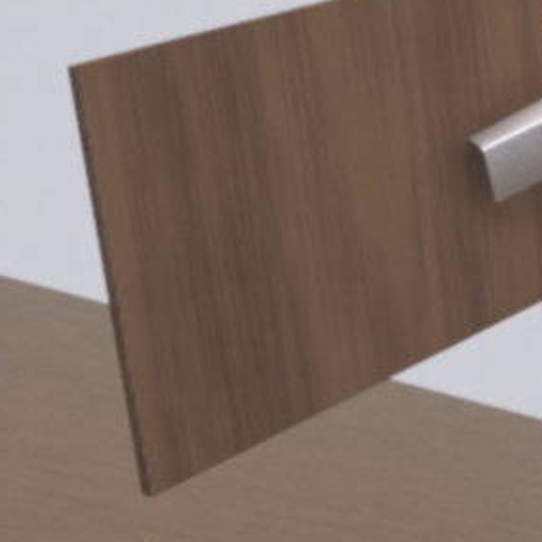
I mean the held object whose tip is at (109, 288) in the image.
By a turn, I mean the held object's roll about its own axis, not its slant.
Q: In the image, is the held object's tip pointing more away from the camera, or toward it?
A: Toward

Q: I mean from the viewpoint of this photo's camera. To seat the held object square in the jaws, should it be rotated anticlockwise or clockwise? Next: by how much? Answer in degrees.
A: 15° clockwise

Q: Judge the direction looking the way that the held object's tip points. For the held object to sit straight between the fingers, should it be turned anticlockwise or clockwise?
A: Anticlockwise
